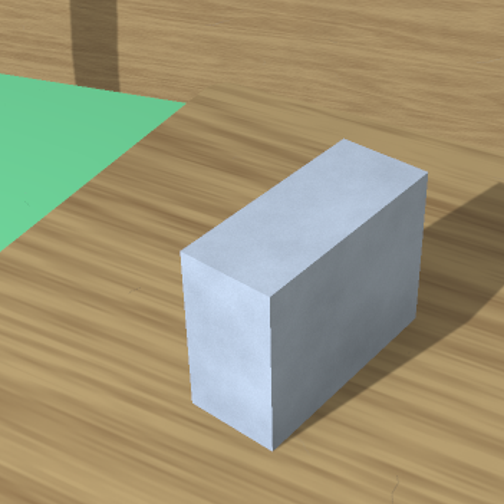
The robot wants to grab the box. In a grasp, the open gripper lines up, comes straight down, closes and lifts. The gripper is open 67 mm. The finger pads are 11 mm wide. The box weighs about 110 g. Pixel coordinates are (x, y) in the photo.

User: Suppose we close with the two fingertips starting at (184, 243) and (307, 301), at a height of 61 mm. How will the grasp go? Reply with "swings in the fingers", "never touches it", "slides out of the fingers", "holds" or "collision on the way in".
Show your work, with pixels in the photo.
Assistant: Way in: a finger hits the box at (304, 263).
Answer: collision on the way in
